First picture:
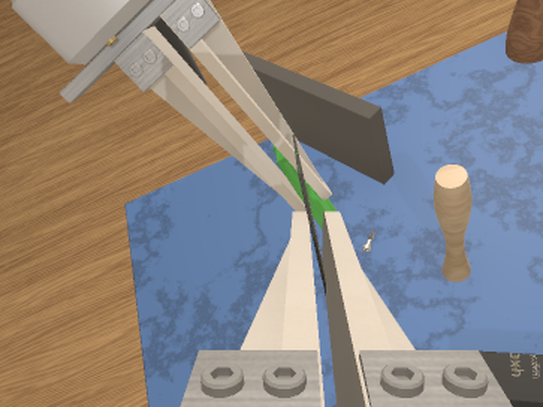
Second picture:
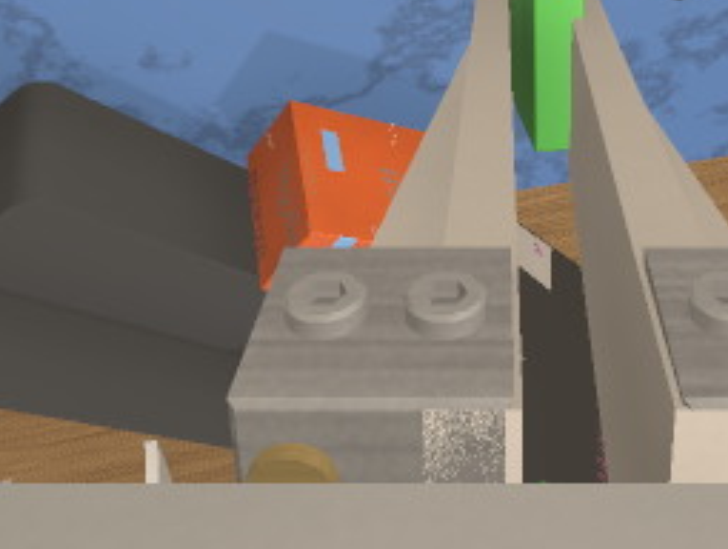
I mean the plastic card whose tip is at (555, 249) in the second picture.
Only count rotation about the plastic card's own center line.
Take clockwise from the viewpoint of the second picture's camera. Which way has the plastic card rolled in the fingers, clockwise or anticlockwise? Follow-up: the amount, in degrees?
13° clockwise

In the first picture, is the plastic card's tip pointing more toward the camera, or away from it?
away
